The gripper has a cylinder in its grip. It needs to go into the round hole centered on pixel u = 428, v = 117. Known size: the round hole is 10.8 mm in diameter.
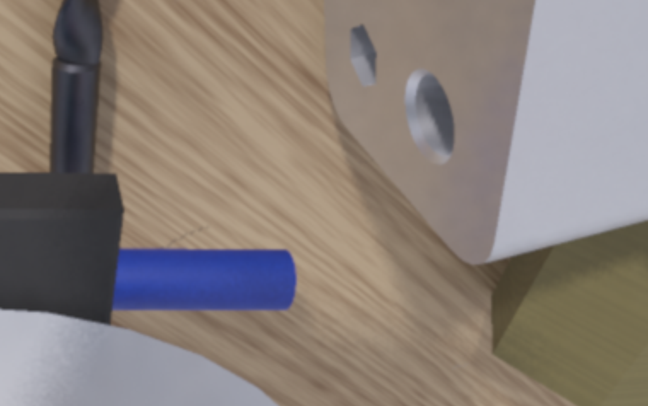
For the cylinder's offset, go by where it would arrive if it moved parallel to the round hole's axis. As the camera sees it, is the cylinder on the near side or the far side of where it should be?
the far side
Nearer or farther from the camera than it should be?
farther
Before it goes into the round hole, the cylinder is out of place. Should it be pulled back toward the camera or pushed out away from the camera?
Pulled back
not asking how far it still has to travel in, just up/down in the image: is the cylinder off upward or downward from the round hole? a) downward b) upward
a
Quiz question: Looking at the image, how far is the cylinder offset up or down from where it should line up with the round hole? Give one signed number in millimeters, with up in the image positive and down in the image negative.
-17 mm
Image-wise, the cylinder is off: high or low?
Low
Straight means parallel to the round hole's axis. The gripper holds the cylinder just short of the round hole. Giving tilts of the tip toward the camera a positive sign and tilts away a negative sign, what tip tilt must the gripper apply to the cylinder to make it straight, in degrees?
+10°
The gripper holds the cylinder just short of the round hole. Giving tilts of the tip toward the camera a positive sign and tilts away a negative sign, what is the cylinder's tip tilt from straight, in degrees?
-10°
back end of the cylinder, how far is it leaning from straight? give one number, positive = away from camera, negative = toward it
-10°
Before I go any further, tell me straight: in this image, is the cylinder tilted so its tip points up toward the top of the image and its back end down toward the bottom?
No
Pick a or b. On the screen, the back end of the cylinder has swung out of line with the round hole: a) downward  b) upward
b
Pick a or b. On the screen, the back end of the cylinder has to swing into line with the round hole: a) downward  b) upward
a
